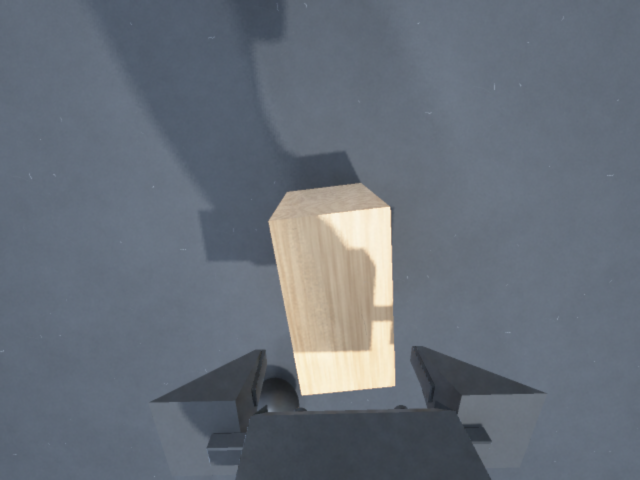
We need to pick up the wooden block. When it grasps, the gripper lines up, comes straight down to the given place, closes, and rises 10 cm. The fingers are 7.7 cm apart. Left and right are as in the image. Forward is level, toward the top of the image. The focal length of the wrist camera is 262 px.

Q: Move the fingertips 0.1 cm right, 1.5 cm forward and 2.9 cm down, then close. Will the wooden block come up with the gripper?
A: Yes

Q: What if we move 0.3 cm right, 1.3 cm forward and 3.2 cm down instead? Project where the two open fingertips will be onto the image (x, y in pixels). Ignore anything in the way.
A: (279, 302) and (401, 299)

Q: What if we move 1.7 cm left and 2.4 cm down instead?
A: (246, 327) and (371, 325)

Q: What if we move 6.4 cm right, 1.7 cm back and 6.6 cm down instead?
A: (363, 309) and (460, 307)

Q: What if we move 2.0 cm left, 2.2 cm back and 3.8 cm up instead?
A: (207, 464) and (388, 460)

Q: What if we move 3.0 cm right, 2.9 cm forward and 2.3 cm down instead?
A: (321, 286) and (454, 283)

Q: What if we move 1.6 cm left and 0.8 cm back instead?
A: (237, 368) and (379, 365)

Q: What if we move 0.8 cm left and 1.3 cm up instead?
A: (245, 377) and (403, 373)

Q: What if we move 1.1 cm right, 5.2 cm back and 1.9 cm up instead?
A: (287, 458) and (431, 455)
